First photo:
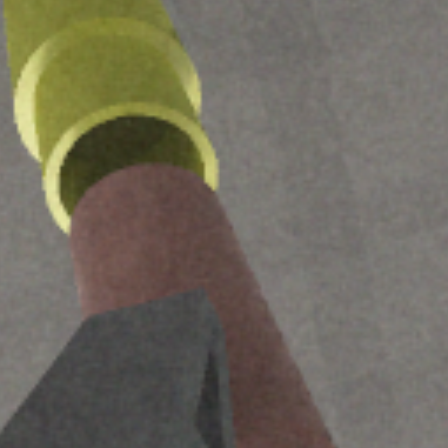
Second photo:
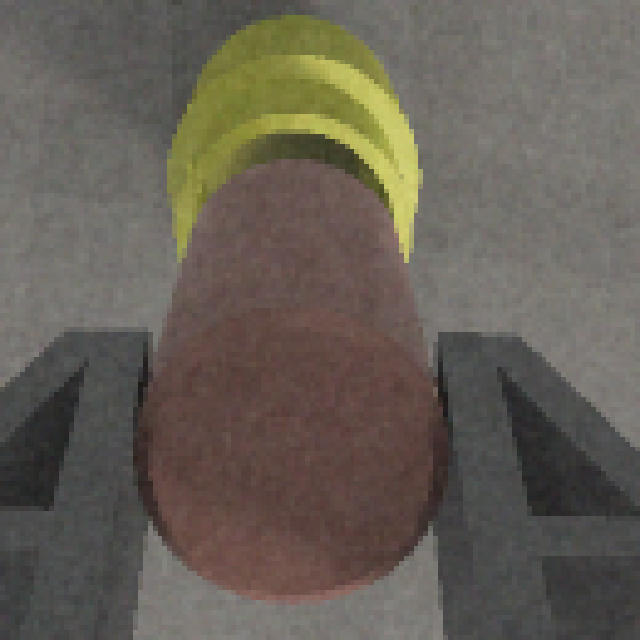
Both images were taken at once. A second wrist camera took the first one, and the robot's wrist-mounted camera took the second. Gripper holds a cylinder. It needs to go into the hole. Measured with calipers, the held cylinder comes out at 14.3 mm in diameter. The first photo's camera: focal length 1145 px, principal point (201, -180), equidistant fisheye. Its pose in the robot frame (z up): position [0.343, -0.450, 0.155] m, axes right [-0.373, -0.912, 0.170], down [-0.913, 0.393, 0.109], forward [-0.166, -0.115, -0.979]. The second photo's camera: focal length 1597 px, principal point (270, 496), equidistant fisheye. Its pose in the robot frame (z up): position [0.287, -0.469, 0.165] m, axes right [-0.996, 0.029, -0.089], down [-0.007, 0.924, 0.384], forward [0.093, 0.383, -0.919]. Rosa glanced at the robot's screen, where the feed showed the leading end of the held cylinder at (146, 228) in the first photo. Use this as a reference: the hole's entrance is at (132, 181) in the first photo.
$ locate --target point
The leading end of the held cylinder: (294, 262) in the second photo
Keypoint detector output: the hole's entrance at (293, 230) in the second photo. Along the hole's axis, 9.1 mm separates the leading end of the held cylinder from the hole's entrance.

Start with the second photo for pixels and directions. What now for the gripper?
It's lined up and straight, so slide it straight in.
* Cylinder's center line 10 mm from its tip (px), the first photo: (165, 287)
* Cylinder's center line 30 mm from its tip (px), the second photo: (292, 413)
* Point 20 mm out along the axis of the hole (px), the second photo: (293, 306)
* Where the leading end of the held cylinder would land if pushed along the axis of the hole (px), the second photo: (293, 231)
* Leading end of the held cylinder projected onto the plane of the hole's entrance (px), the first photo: (131, 181)
